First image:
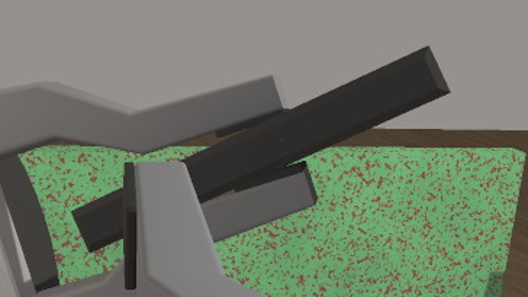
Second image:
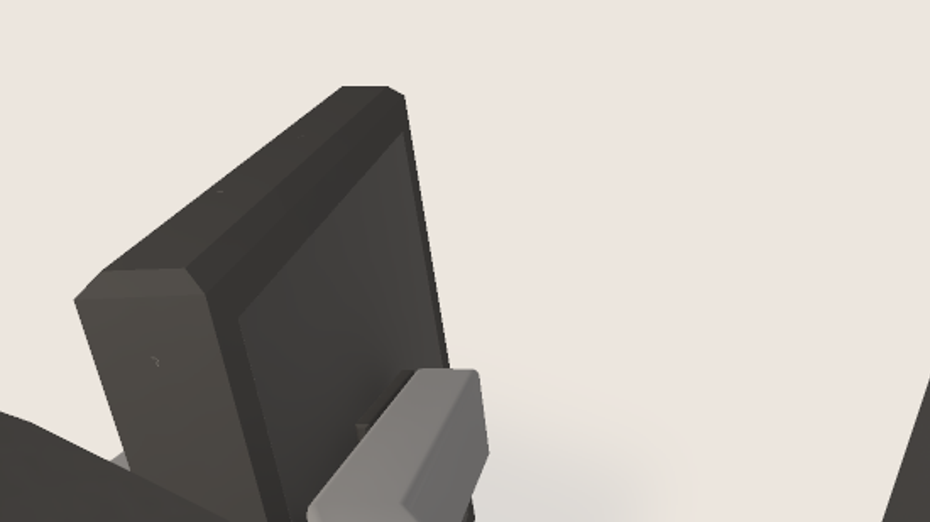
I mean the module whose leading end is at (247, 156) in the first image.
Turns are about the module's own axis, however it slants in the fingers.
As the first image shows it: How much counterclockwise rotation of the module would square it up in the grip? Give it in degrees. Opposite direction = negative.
-6.7
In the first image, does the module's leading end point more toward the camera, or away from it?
Toward
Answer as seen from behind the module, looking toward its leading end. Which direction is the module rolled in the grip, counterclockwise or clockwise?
Clockwise
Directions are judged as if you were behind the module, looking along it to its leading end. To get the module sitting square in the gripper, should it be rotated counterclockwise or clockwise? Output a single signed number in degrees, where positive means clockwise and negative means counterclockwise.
-6.7
